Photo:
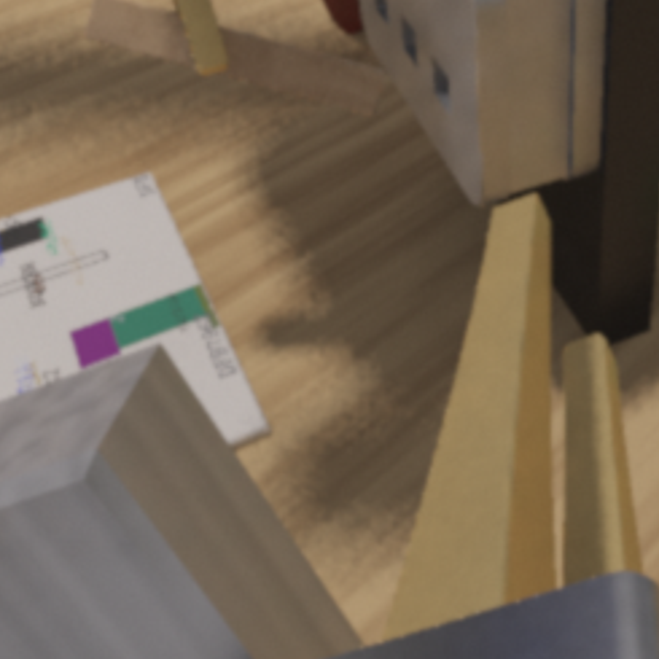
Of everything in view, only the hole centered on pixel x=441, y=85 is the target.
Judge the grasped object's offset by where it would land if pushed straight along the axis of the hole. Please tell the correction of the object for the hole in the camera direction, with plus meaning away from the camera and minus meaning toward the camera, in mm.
-10.3 mm

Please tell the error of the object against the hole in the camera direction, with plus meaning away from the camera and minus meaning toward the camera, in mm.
+10.3 mm

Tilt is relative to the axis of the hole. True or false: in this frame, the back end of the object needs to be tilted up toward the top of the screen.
False

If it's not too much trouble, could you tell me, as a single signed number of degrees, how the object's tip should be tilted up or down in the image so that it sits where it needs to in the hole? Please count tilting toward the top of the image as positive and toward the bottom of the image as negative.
+30°

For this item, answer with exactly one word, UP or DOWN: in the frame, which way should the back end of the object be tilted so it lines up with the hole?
DOWN

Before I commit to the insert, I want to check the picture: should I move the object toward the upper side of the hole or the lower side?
Move it toward the lower side in the picture.

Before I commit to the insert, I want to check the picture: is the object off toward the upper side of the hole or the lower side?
It's off toward the upper side in the picture.

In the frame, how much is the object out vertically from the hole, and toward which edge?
1.6 mm, toward the top edge

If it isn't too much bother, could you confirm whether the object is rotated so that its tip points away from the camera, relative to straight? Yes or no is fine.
No

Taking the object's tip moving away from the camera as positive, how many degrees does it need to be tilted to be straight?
8°
